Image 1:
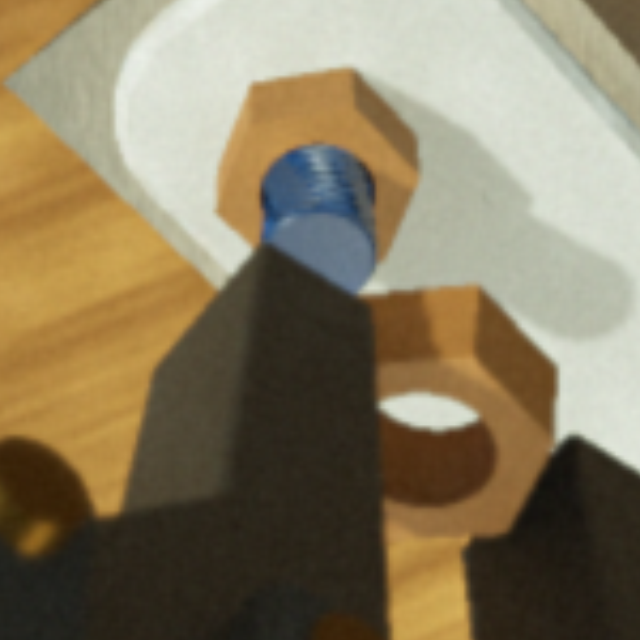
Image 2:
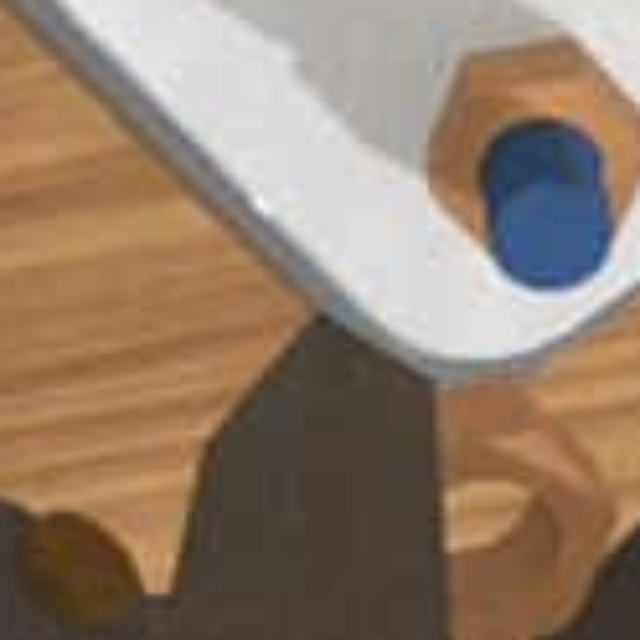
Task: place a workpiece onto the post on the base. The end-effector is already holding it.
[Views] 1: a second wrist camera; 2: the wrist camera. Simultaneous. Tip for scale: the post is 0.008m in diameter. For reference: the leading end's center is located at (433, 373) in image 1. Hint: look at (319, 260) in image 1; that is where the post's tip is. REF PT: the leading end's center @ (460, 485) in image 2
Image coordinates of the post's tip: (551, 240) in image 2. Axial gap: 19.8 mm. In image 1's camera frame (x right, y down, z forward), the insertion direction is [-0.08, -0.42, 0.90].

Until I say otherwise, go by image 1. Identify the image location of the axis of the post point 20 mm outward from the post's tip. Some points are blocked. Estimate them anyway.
(323, 439)

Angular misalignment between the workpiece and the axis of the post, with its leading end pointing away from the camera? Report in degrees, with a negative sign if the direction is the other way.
-5

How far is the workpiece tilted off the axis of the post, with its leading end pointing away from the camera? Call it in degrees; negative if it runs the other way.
-5

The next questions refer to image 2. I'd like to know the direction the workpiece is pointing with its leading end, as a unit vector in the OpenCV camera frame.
[-0.21, -0.33, 0.92]

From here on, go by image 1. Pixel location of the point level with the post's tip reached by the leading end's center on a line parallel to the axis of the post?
(415, 203)

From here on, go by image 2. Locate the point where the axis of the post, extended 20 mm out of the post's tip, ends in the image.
(580, 420)

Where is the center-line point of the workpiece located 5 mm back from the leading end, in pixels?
(478, 531)

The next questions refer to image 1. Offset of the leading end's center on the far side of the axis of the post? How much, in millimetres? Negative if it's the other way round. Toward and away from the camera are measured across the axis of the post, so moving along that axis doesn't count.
-3.9

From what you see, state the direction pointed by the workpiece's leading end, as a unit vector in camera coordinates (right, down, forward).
[0.06, -0.50, 0.86]

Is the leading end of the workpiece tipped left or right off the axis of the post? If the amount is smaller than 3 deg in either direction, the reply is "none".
Right

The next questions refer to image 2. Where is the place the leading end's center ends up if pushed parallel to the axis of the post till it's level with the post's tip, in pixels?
(446, 302)

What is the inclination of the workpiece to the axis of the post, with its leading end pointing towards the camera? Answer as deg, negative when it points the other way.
-4

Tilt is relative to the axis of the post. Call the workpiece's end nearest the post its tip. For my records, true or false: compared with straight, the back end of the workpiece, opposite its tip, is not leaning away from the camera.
True

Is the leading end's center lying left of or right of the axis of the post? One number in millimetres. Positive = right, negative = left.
-6.9
